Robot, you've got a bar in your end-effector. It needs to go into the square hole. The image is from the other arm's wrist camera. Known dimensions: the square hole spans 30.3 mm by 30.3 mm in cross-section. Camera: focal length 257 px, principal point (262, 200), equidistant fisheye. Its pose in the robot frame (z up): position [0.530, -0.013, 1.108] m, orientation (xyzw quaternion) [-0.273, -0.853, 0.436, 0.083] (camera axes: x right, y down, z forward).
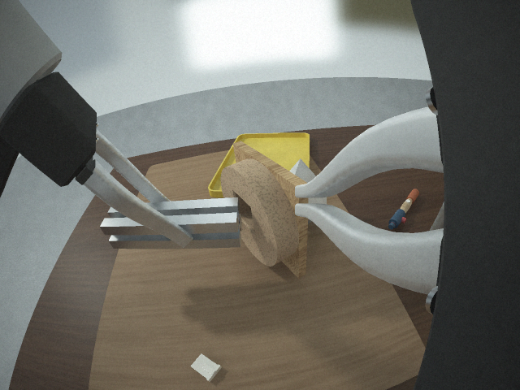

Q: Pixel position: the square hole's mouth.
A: (243, 212)

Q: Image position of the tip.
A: (239, 222)

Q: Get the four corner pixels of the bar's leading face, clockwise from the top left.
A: (238, 197), (241, 222), (240, 247), (236, 222)

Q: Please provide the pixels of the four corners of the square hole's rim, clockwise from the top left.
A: (233, 191), (250, 207), (254, 233), (238, 216)

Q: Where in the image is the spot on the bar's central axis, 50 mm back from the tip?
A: (183, 224)

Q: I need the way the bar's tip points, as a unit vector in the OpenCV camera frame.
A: [1.00, -0.06, -0.02]

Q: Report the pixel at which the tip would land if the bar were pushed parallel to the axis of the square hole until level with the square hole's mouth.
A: (250, 216)

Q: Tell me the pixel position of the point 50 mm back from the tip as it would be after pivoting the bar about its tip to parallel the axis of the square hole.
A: (185, 248)

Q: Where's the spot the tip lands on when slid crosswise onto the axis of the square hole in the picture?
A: (232, 217)

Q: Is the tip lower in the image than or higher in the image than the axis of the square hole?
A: lower

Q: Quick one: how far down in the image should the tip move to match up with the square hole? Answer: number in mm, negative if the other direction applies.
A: -6.1

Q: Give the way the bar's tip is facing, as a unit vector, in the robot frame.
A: [-0.85, 0.52, -0.04]

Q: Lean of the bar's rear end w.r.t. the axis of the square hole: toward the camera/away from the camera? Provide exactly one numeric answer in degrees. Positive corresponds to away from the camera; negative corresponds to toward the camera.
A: 23

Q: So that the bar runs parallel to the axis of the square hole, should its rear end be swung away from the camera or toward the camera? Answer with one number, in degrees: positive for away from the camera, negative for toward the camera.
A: -23

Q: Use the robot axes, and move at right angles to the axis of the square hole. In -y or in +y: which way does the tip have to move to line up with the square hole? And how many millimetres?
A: -y, 13.9 mm

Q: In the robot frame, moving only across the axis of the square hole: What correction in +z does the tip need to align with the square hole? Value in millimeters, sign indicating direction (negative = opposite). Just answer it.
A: -4.4

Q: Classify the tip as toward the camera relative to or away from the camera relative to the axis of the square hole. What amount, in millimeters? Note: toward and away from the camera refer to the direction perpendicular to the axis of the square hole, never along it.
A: Unclear from this view: probably between 16.0 mm toward and 3.0 mm toward. A closer look or another angle would help.

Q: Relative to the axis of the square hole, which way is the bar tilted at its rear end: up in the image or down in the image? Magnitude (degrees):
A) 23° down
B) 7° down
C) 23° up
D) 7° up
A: C

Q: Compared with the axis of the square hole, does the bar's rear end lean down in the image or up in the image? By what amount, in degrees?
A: up, 23°

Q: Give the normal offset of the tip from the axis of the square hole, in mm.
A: 14.6 mm
